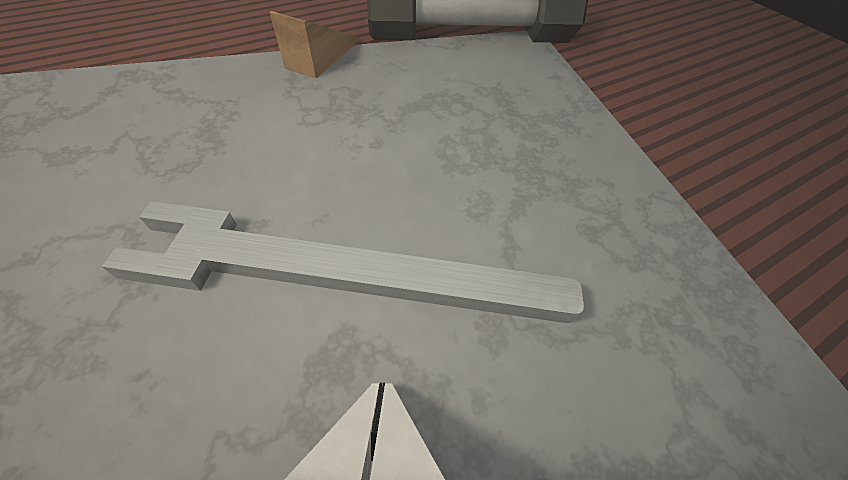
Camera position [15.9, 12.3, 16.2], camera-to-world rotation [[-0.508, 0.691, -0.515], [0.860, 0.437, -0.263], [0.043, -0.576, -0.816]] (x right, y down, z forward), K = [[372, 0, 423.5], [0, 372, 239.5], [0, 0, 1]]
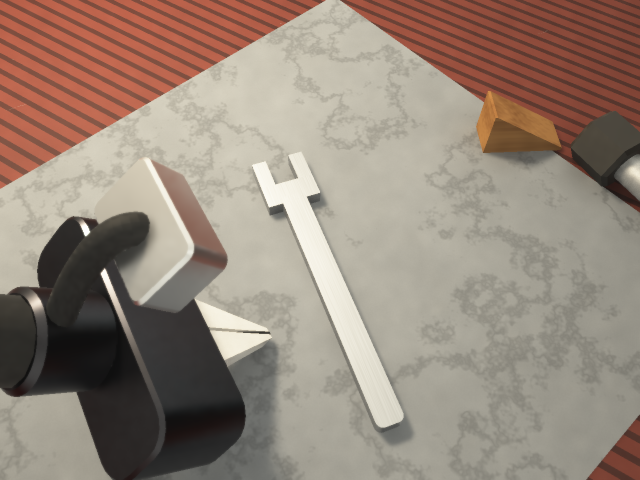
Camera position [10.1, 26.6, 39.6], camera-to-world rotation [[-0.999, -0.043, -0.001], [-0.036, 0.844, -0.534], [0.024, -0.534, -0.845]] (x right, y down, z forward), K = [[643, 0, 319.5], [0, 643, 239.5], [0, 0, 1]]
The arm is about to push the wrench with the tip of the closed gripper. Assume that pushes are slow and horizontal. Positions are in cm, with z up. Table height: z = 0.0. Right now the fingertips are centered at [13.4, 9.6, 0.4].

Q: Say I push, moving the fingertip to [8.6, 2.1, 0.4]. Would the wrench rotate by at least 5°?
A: No

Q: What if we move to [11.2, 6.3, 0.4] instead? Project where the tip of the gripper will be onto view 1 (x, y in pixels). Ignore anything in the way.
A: [347, 310]
